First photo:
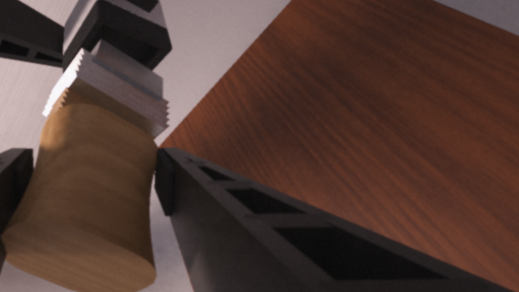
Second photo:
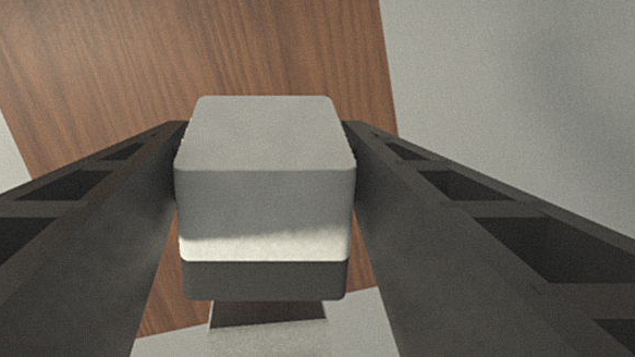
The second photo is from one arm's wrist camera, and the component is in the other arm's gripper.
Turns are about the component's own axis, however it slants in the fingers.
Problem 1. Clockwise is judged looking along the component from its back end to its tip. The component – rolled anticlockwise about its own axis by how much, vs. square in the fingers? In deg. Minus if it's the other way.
-31
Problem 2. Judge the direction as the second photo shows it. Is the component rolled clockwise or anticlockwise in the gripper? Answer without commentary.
Anticlockwise
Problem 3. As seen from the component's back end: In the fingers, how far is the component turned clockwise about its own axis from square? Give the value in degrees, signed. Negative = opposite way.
31
